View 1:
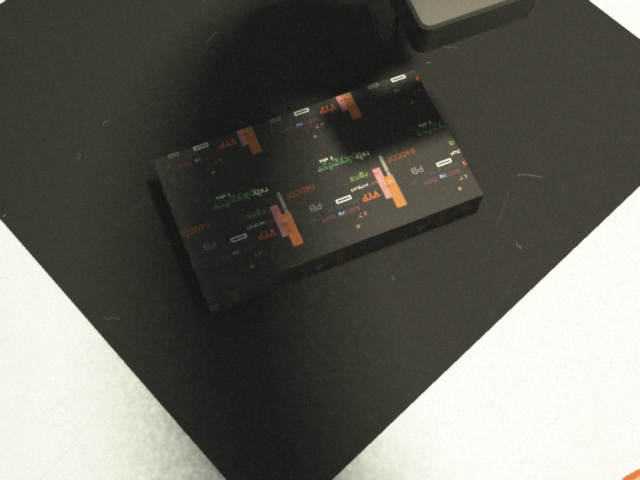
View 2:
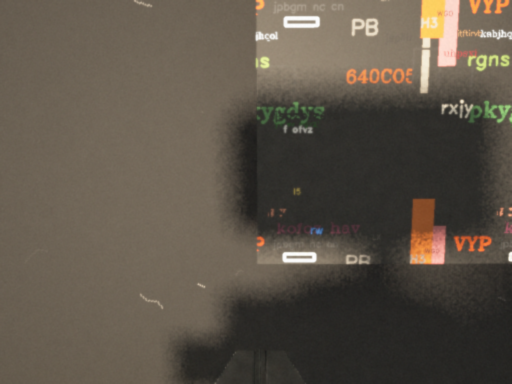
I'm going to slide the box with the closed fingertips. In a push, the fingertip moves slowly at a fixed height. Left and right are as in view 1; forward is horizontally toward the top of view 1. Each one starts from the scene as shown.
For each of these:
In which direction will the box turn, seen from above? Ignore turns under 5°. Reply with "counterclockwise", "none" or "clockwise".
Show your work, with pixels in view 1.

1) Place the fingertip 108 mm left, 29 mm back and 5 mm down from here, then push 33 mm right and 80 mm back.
Center of mass: [316, 186]
Path: [213, 77] to [264, 193]
Looking along the push, its line passes 30 mm right of the center of mass.
Pushing on the right turns it counterclockwise.
Answer: counterclockwise

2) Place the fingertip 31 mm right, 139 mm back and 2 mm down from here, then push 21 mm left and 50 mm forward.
Center of mass: [316, 186]
Path: [453, 242] to [412, 163]
Looking along the push, its line passes 57 mm right of the center of mass.
Pushing on the right turns it counterclockwise.
Answer: counterclockwise

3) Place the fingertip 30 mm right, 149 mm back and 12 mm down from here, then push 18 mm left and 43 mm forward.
Center of mass: [316, 186]
Path: [449, 265] to [414, 197]
Looking along the push, its line passes 51 mm right of the center of mass.
Pushing on the right turns it counterclockwise.
Answer: counterclockwise

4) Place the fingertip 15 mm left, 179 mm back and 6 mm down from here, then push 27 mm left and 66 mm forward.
Center of mass: [316, 186]
Path: [371, 311] to [321, 203]
Looking along the push, its line passes 2 mm left of the center of mass.
That leaves almost no lever to turn it.
Answer: none

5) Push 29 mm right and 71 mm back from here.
Center of mass: [316, 186]
Path: [390, 36] to [444, 134]
Looking along the push, its line passes 82 mm left of the center of mass.
Pushing on the left turns it clockwise.
Answer: clockwise

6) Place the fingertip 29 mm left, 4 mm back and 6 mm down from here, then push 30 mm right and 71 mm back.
Center of mass: [316, 186]
Path: [344, 46] to [395, 145]
Looking along the push, its line passes 54 mm left of the center of mass.
Pushing on the left turns it clockwise.
Answer: clockwise

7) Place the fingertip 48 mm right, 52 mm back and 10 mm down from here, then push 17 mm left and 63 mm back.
Center of mass: [316, 186]
Path: [470, 116] to [448, 209]
Looking along the push, its line passes 77 mm left of the center of mass.
Pushing on the left turns it clockwise.
Answer: clockwise

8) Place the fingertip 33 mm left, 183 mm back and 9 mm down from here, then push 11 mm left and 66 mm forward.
Center of mass: [316, 186]
Path: [338, 320] to [318, 212]
Looking along the push, its line passes 1 mm left of the center of mass.
That leaves almost no lever to turn it.
Answer: none
